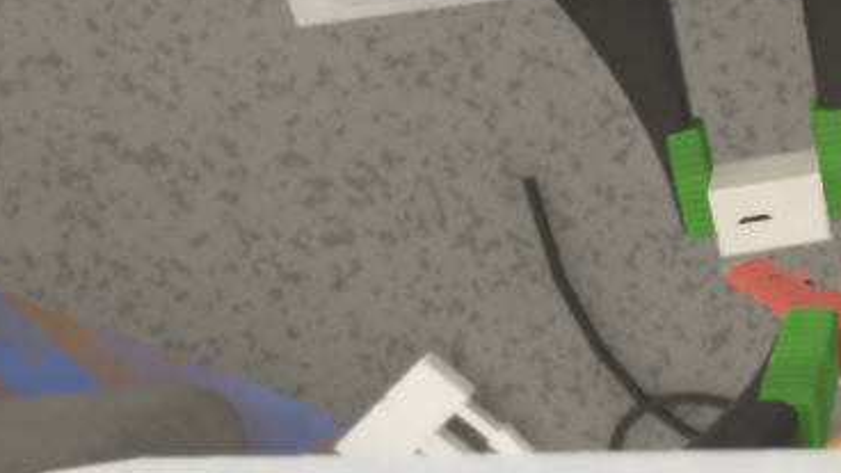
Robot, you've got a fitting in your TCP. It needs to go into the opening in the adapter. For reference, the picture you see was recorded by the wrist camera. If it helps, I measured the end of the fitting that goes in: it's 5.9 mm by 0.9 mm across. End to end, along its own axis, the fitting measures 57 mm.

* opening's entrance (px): (754,218)
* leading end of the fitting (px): (736,263)
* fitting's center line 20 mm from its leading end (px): (796,300)
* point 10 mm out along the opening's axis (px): (752,240)
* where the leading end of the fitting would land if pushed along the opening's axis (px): (742,210)
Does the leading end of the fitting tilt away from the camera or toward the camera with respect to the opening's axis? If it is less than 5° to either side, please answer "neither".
away
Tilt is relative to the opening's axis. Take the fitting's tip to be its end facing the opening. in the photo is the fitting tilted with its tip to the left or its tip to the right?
left
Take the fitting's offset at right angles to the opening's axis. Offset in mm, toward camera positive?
1.4 mm
